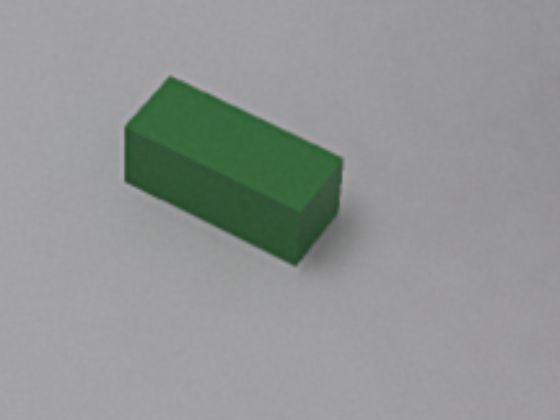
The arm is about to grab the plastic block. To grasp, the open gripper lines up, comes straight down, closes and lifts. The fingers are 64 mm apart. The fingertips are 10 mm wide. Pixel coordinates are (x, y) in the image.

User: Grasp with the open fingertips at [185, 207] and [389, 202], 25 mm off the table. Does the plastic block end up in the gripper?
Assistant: No.
